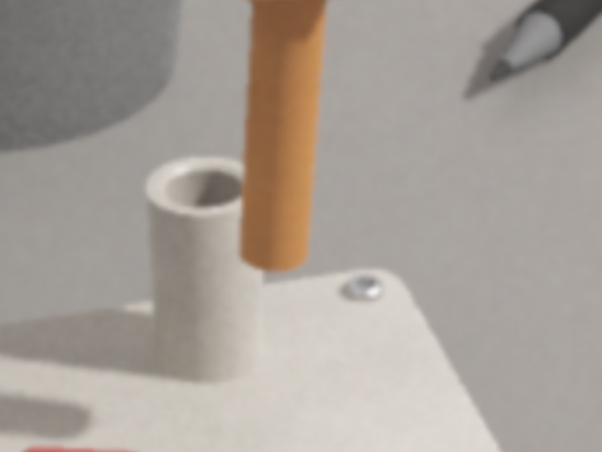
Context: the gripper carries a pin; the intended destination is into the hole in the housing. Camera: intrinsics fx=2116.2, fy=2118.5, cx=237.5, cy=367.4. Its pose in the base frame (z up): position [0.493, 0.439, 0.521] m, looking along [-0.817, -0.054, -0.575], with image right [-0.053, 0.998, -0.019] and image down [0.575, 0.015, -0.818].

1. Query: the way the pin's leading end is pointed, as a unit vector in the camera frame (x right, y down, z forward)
[-0.04, 0.80, 0.60]
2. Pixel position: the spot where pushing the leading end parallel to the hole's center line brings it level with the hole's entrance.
(273, 274)
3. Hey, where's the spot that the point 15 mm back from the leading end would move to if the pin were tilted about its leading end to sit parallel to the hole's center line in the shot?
(271, 127)
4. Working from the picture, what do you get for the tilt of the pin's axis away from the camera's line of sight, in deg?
57 deg
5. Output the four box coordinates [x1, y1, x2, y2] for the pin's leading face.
[239, 234, 307, 272]
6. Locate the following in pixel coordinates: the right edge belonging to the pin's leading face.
(307, 254)
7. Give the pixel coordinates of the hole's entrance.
(203, 185)
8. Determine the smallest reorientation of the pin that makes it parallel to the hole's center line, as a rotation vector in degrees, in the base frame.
[4, -1, 0]
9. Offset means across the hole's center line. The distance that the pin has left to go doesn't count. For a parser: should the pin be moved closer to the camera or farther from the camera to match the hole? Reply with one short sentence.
It should be moved farther from the camera.
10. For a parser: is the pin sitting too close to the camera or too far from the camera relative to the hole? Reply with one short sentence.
It is too close to the camera.
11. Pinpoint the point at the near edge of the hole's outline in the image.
(203, 205)
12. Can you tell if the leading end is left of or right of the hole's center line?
right
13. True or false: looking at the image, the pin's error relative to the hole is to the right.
True
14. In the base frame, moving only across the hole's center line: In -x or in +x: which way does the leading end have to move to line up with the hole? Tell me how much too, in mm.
-x, 19 mm
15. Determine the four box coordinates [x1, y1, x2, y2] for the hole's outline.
[163, 165, 243, 205]
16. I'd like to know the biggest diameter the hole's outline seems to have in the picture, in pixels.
80 px
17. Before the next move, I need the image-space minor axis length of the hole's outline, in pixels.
40 px
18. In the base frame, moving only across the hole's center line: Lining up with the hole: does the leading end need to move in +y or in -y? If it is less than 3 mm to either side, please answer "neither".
-y
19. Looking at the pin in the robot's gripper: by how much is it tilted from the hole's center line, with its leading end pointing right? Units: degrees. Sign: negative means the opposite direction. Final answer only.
-4
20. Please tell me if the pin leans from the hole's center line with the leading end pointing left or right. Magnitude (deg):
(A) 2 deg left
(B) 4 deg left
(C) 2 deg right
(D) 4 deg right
B
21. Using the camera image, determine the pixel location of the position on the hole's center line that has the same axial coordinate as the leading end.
(202, 164)
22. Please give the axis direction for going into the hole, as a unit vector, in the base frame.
[0.00, 0.00, -1.00]
